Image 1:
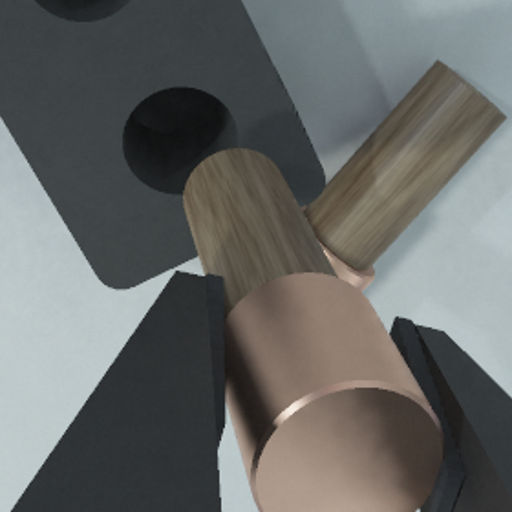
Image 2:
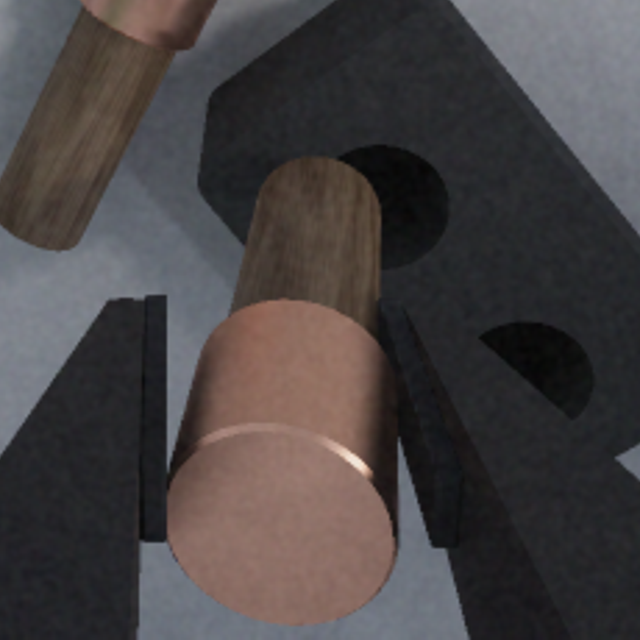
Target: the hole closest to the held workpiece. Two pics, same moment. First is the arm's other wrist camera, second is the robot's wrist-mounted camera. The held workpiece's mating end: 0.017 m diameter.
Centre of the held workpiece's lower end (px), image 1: x=234, y=195
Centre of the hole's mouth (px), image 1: x=180, y=141
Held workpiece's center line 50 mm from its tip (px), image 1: x=319, y=395
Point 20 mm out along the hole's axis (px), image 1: x=186, y=193
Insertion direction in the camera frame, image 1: [-0.05, -0.28, 0.96]
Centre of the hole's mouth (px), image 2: x=379, y=208
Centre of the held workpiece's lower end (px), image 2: x=317, y=213
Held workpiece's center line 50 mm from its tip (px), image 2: x=287, y=445
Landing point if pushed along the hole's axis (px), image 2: x=315, y=182
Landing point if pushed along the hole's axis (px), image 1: x=228, y=170
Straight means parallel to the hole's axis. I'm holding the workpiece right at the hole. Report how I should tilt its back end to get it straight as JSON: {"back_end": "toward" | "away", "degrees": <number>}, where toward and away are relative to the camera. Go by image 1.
{"back_end": "toward", "degrees": 2}
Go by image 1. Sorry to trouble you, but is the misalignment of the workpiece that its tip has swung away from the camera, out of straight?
No
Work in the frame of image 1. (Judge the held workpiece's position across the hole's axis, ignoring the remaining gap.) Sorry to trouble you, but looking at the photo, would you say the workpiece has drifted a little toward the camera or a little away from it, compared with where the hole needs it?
away
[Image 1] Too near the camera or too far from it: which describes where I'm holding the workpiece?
Too far from it.
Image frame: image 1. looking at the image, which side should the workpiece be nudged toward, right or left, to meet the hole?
left
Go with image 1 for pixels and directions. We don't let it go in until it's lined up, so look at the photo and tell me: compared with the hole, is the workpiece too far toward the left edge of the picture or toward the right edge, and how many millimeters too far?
Toward the right edge, 7.3 mm
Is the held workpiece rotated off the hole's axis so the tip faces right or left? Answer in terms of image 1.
Left
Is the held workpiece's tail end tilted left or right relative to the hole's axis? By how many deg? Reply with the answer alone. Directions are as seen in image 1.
Right, 5°
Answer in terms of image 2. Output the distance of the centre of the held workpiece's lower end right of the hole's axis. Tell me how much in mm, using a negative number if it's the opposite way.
-8.7
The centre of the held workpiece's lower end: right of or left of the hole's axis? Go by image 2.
Left
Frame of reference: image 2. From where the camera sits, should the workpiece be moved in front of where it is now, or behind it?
behind
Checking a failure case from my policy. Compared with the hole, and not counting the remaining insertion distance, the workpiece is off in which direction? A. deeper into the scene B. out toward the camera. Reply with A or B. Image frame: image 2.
B
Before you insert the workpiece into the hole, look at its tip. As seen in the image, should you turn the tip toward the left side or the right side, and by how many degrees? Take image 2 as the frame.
The left side, 5 degrees
